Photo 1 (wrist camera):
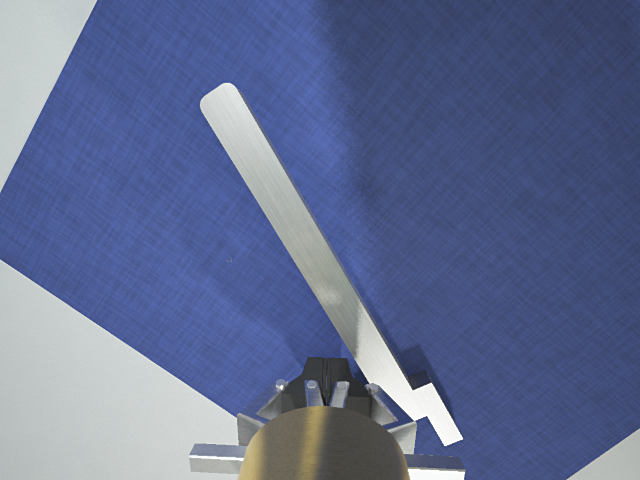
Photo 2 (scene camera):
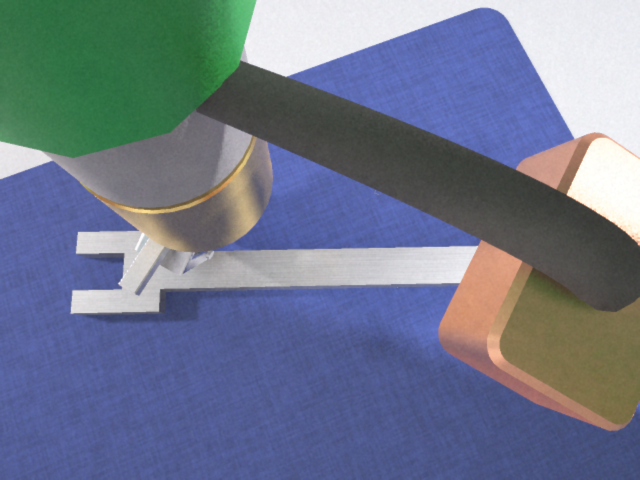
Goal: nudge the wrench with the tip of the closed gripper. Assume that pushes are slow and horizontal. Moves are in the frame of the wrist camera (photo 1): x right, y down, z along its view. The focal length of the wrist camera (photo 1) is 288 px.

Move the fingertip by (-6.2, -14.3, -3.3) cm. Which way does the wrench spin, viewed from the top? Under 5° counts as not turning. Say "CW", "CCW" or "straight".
straight

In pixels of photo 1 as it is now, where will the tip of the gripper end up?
(191, 91)
